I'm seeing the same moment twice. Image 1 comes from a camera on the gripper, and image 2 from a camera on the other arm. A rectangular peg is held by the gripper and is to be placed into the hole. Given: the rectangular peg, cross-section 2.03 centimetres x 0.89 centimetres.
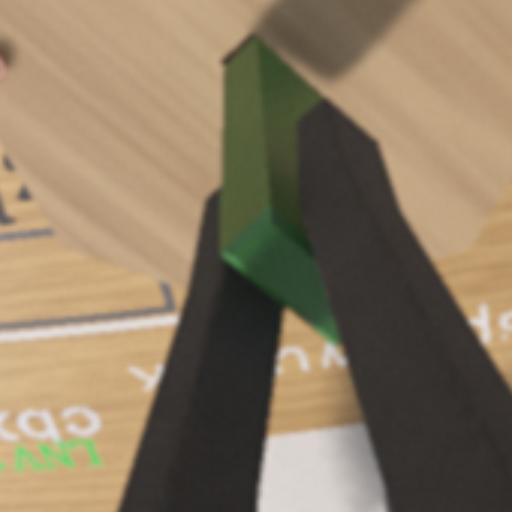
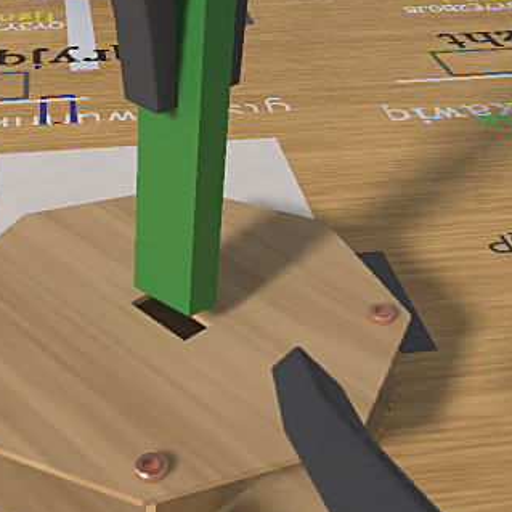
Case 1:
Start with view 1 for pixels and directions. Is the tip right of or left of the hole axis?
Right
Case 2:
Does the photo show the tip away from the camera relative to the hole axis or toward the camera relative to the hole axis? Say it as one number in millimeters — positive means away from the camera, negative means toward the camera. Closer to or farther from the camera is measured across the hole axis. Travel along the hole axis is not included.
-0.9
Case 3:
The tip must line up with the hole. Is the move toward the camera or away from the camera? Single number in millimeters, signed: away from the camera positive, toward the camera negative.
0.9
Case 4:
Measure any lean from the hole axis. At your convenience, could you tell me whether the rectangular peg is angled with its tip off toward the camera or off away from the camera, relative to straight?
Away
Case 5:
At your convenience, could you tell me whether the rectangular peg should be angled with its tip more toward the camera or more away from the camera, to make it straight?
Toward
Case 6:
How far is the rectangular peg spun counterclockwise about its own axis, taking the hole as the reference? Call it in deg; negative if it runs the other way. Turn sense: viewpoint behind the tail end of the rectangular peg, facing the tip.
0
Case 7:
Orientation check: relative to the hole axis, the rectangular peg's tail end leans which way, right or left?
Right
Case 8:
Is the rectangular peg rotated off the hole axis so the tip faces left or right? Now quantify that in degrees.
2° left
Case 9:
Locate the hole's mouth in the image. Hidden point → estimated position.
(273, 80)
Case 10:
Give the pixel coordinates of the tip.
(278, 84)
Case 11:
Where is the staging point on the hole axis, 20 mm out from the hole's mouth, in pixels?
(273, 133)
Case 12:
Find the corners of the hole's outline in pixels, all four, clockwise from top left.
(218, 61), (252, 31), (327, 98), (293, 126)
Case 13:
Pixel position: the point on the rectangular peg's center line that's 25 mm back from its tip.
(284, 130)
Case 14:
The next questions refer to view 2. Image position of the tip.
(174, 300)
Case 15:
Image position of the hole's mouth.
(170, 313)
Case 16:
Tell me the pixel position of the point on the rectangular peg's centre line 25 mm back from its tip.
(178, 204)
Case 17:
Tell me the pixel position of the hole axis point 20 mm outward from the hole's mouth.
(169, 246)
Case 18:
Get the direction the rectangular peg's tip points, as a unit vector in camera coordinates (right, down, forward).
[-0.06, 0.91, 0.42]
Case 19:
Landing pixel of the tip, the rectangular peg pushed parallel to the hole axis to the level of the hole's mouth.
(174, 311)
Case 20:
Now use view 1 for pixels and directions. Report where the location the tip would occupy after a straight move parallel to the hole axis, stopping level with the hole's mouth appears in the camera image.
(278, 75)
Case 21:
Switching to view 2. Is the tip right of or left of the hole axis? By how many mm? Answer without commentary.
1.0 mm right
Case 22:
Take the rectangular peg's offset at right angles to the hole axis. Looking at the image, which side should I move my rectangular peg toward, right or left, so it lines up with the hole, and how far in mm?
Left, 1.0 mm
